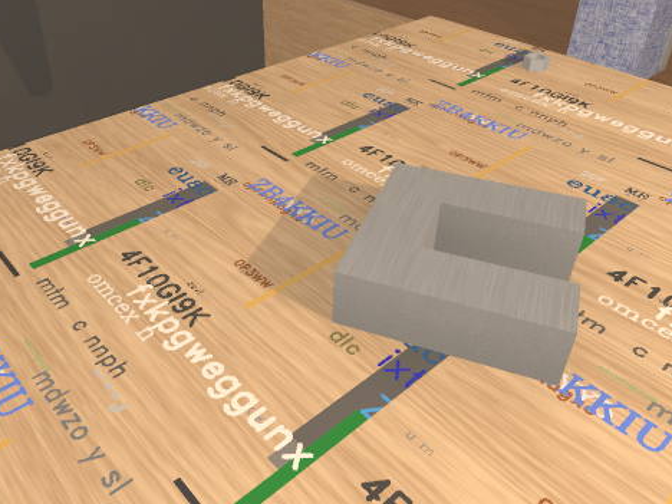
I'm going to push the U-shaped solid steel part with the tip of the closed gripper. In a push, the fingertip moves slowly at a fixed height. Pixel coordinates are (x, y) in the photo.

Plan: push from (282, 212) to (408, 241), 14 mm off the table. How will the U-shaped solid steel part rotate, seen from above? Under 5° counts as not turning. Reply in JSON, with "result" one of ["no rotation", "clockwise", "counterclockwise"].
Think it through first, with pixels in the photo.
In the photo, it goes mostly right.
The center of mass is at (454, 255).
The push's line passes through the center of mass.
Pushing right, through the center of mass, slides it with almost no turn.
Answer: {"result": "no rotation"}
